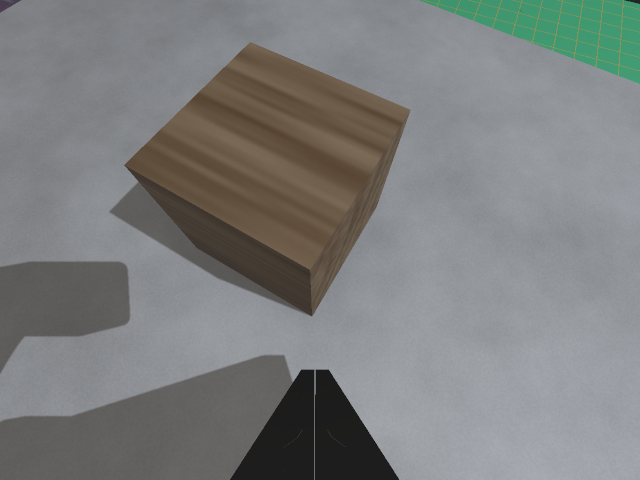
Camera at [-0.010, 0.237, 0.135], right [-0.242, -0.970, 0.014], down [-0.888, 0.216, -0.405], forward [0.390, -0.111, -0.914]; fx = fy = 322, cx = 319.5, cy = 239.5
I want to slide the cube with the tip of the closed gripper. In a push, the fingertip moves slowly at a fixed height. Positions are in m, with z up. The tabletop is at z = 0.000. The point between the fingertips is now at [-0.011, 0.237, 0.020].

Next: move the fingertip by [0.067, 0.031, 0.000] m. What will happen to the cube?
It slides, and turns clockwise by about 15° (seen from above).

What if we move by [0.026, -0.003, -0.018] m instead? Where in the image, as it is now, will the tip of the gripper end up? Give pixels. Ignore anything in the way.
[306, 316]

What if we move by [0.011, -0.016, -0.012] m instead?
[349, 342]

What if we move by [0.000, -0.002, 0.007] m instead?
[322, 383]

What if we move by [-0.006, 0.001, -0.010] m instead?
[316, 405]
